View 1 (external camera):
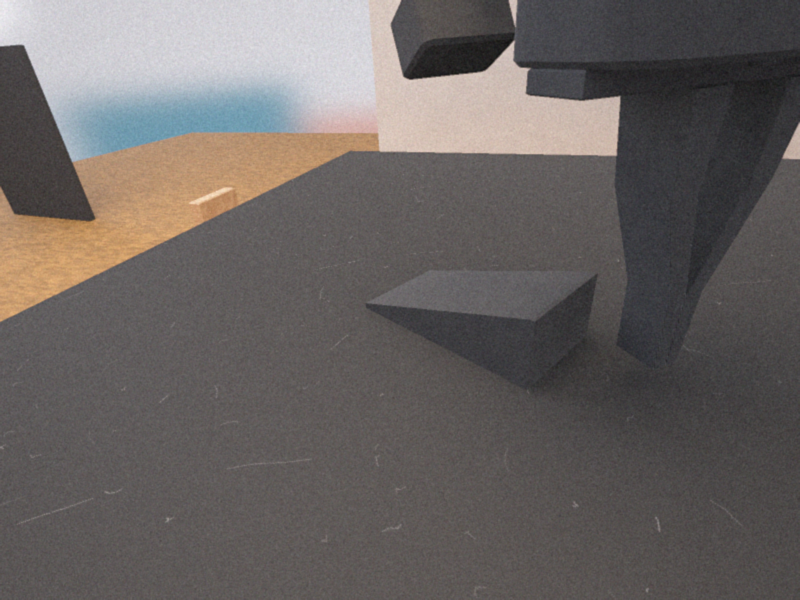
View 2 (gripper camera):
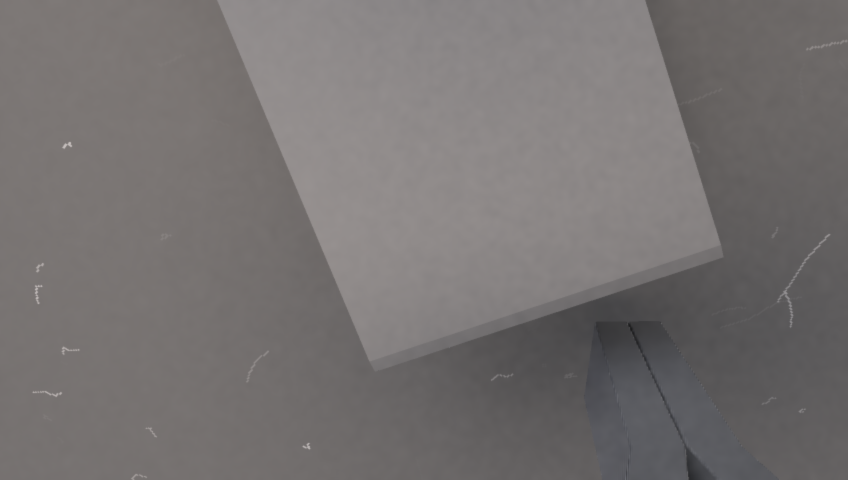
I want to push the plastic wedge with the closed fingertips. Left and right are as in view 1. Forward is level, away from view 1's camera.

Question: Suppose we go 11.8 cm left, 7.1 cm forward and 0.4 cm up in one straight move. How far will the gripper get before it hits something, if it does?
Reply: About 1.9 cm
